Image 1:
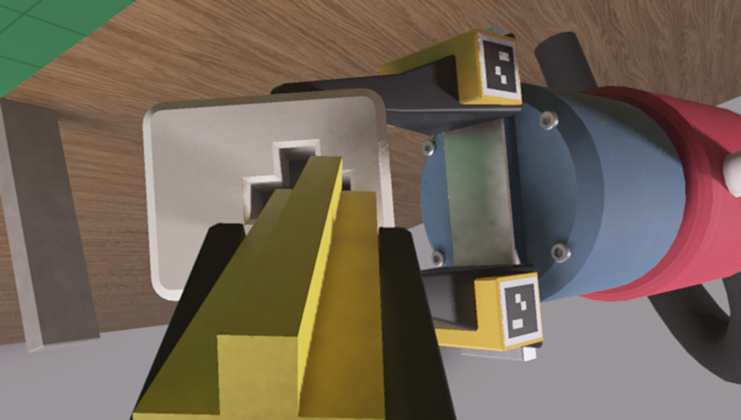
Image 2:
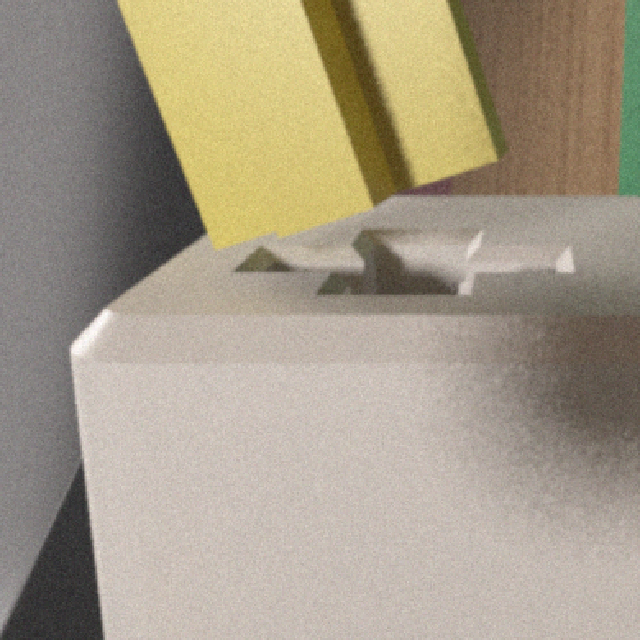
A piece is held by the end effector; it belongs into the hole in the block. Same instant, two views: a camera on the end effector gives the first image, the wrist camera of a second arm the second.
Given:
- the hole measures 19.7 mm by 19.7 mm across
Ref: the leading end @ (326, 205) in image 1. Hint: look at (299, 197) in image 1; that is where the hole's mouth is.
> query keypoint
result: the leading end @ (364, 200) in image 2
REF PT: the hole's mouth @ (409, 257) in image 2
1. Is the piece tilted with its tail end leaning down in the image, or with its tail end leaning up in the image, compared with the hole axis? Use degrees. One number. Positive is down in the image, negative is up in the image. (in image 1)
18.0
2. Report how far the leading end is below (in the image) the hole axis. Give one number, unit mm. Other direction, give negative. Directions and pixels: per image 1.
1.8
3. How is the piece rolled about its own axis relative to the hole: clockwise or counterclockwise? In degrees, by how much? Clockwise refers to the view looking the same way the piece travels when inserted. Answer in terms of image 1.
Clockwise, 5.7°
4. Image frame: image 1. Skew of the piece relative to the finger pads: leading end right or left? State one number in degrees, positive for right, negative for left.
0.7
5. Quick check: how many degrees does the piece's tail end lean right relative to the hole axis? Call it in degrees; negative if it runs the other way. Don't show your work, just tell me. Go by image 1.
-1.2
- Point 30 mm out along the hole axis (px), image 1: (281, 181)
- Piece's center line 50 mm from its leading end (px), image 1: (295, 318)
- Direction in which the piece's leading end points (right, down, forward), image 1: [0.00, -0.25, 0.97]
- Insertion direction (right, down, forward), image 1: [-0.02, 0.06, 1.00]
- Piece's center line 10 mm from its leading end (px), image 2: (307, 39)
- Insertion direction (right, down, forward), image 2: [0.00, 0.95, 0.31]
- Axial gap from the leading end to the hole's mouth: 4.6 mm
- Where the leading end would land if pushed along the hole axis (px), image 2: (367, 274)
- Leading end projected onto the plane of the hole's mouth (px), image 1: (327, 206)
